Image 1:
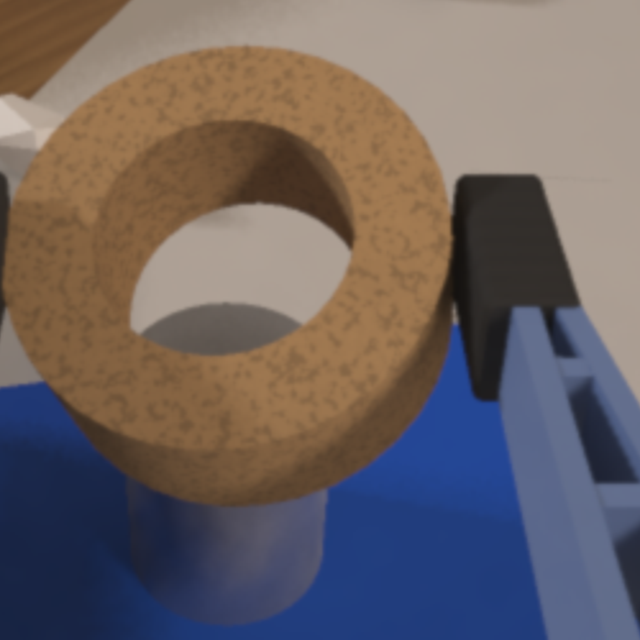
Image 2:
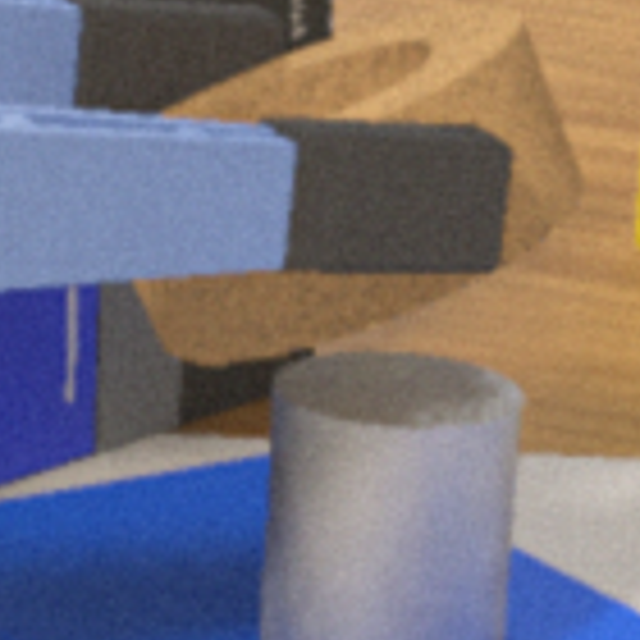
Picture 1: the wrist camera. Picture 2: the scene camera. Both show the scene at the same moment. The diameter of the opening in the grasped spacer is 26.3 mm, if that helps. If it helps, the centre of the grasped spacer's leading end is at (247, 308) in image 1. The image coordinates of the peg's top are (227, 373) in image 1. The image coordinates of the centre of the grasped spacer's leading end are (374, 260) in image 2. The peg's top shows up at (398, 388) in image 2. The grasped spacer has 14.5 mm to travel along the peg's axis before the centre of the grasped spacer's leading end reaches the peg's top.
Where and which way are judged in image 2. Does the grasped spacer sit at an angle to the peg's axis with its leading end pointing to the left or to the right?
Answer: Right
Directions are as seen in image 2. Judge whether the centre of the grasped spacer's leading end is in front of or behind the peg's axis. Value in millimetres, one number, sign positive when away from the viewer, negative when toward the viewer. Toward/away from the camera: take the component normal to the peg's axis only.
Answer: -4
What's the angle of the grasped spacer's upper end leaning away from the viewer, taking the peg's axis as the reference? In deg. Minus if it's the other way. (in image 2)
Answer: -1
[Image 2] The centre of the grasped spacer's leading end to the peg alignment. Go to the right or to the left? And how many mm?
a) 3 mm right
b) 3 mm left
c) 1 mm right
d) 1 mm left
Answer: a
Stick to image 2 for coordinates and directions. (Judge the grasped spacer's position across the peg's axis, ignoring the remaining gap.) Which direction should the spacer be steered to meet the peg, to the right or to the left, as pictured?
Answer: It should be steered to the right.
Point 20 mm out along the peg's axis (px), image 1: (228, 243)
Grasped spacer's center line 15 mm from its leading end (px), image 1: (226, 246)
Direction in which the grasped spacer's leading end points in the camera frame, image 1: [0.15, 0.47, 0.87]
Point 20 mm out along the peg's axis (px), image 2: (410, 199)
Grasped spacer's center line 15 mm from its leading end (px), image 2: (317, 122)
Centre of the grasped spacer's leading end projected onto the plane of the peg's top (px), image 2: (366, 398)
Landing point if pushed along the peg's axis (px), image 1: (246, 401)
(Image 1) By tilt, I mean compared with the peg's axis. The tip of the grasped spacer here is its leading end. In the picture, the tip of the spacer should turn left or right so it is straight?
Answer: left
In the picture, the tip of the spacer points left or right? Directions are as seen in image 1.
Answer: right
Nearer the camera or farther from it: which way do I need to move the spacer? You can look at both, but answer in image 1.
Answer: Farther from it.
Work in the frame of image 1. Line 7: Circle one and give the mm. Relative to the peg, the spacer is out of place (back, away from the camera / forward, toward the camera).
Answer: Forward, toward the camera, 5 mm
